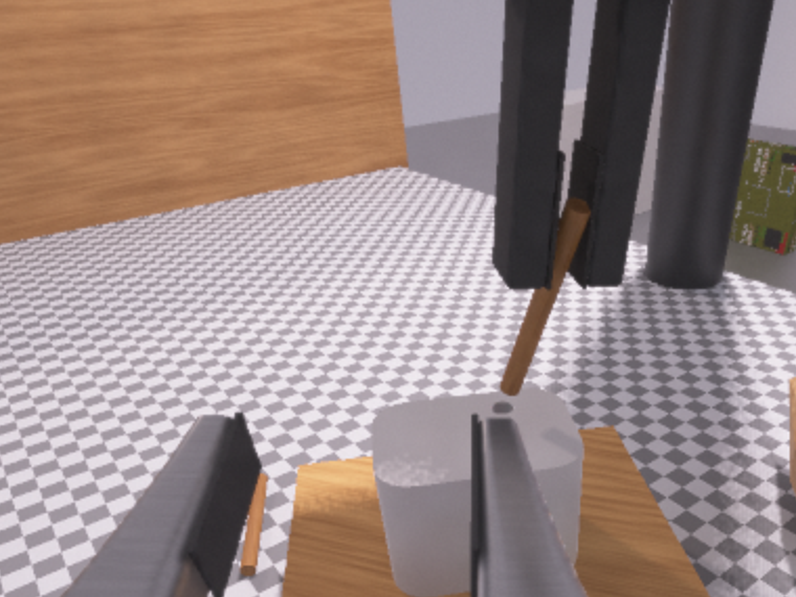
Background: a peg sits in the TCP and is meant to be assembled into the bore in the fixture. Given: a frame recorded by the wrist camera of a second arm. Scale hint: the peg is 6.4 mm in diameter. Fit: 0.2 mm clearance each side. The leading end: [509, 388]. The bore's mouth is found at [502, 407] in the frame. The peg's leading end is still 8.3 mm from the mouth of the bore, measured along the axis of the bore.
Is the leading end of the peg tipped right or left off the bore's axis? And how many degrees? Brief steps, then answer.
Leading end at [509, 388]
50 mm back along its center line: [562, 248]
If it were straight, that would be at [505, 220]
The difference has a component of 54.6 px right
At about 3.99 px/mm, that's 54.6 / 3.99 = 13.7 mm
Its rear end leans asin(13.7 / 50) = 16° that way, so its leading end points left
Answer: Left, 16°

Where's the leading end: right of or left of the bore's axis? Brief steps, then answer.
Leading end at [509, 388], bore at [502, 407]
Gap along the axis ≈ 8.3 mm
Pushed straight in, it lands at [510, 411]
Its miss has a component of 7.9 px right
Scale that way ≈ 3.21 px/mm
Offset = 7.9 / 3.21 = 2.5 mm
Answer: Right

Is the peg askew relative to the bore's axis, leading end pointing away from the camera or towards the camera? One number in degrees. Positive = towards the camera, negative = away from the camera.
-15
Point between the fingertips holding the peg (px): [555, 277]
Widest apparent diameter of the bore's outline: 21 px
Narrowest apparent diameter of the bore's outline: 12 px
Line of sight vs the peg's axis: 47°
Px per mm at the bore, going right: 3.2
